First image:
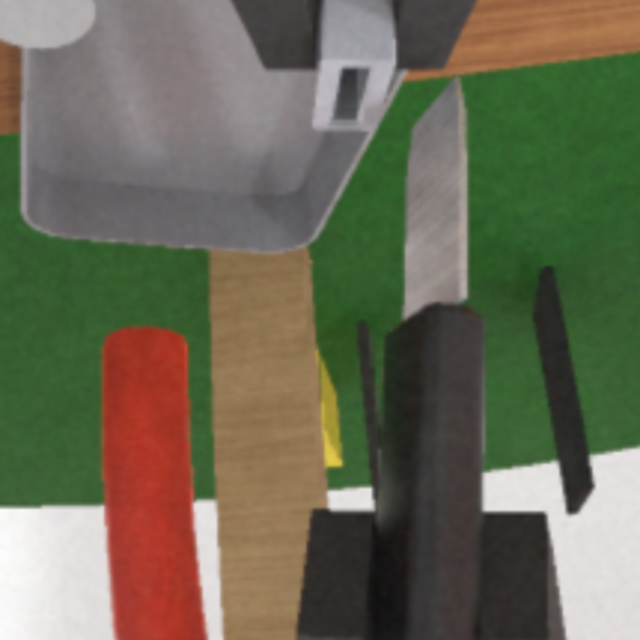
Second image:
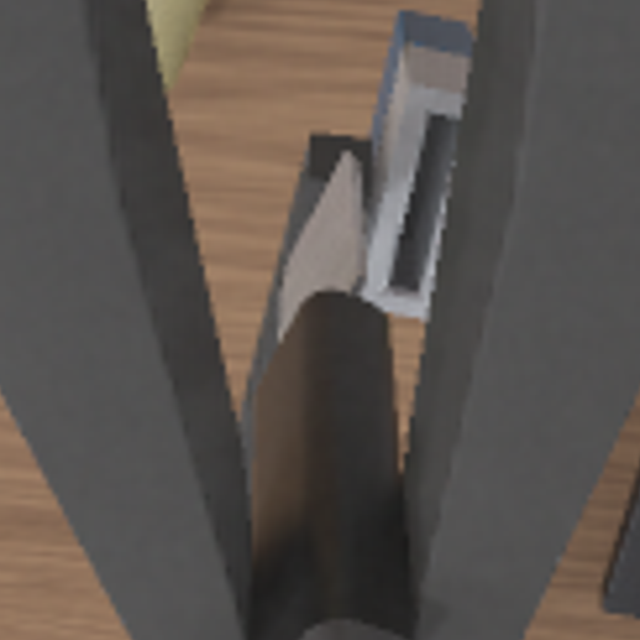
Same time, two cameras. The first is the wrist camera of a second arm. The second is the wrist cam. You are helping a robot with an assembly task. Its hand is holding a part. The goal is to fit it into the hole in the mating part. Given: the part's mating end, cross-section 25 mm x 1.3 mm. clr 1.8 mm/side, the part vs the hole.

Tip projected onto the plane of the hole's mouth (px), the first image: [434, 95]
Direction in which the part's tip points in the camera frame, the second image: [-0.02, -0.70, 0.72]
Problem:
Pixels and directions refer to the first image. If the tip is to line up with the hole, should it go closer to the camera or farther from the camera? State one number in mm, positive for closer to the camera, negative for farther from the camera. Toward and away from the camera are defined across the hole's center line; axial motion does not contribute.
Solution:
-1.1
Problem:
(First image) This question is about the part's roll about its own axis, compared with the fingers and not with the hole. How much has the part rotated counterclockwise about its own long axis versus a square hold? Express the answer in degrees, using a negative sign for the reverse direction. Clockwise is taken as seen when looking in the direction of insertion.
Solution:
-25
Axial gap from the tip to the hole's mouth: 1.5 mm
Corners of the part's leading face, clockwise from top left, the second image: [345, 151], [349, 152], [292, 262], [288, 261]
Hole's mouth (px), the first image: [350, 98]
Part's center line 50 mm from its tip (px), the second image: [322, 393]
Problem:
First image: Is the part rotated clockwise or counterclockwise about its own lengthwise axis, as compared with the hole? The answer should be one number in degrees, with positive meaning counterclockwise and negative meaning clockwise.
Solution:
-13
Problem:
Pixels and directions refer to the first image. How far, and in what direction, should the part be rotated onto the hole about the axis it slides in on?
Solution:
13 degrees counterclockwise
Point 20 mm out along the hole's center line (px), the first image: [349, 202]
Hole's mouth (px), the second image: [425, 206]
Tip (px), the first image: [435, 103]
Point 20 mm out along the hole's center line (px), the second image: [431, 253]
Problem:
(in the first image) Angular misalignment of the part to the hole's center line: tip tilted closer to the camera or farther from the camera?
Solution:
Farther
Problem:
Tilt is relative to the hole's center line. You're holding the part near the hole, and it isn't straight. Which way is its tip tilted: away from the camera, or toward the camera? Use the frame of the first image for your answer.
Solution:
away
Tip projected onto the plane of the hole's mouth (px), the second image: [318, 204]
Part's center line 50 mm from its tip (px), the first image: [432, 371]
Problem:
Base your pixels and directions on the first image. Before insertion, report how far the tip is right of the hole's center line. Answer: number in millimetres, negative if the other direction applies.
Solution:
15.8
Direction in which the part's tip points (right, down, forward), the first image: [0.04, -0.87, 0.49]
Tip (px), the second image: [318, 207]
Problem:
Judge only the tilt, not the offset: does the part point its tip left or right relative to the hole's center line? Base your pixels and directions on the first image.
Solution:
Right
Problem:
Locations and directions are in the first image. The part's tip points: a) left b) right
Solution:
b
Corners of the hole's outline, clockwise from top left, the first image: [342, 68], [371, 69], [357, 124], [332, 123]
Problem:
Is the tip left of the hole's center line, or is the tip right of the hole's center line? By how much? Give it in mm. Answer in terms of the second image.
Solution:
Left, 15.8 mm
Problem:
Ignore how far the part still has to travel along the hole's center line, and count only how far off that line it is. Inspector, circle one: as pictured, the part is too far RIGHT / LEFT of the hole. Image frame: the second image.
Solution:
Left
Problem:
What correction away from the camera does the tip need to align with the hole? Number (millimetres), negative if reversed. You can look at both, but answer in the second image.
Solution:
1.1
